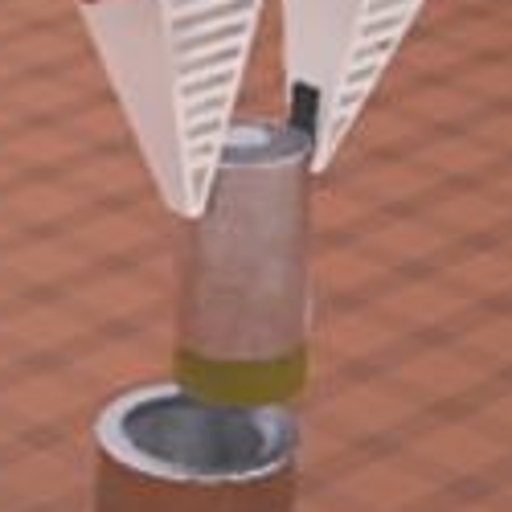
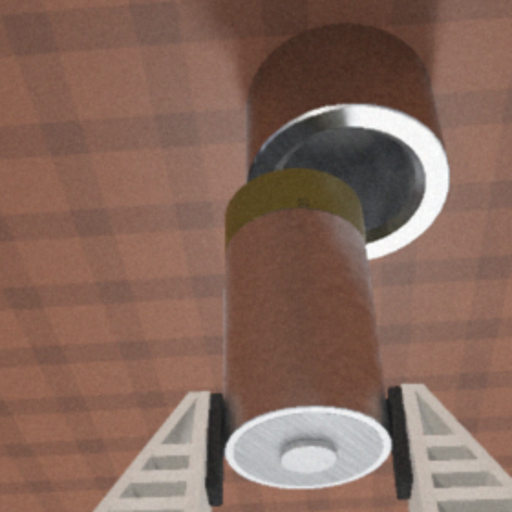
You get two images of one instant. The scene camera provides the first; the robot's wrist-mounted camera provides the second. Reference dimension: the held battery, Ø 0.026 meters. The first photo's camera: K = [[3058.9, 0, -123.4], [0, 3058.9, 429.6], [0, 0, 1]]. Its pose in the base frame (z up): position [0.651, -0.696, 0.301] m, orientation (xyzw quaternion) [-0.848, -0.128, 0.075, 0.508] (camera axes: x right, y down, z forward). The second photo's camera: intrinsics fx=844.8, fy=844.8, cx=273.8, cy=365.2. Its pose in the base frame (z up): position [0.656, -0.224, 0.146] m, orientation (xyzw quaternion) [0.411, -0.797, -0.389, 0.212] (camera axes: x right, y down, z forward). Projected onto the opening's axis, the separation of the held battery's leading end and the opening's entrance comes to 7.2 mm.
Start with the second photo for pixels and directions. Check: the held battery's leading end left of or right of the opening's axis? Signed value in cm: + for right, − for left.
-1.1
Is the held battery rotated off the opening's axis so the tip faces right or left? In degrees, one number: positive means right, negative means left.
-0.5
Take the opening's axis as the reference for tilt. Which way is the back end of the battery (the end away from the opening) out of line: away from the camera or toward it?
Away from the camera
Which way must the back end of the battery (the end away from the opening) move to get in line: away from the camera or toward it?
Toward it
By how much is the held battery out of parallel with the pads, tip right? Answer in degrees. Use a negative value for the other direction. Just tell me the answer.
-1.2
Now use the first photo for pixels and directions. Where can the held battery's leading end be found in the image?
(239, 380)
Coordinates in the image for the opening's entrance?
(198, 429)
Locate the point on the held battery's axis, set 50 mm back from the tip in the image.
(243, 141)
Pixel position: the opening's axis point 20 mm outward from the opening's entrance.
(203, 337)
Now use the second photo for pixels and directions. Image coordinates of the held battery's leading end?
(293, 219)
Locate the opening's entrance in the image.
(347, 191)
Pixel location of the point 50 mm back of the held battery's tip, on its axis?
(308, 452)
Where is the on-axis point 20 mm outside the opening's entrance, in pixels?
(355, 266)
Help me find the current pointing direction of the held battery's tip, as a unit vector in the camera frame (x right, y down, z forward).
[-0.03, -0.82, 0.57]
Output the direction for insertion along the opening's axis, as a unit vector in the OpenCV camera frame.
[-0.02, -0.79, 0.61]
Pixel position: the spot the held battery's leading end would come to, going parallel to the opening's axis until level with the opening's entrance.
(292, 193)
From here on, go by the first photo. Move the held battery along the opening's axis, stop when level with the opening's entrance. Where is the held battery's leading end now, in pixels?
(237, 413)
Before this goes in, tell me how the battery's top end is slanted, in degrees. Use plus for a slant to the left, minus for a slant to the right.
+2.6°
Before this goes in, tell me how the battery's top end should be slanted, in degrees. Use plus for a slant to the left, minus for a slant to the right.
-2.6°
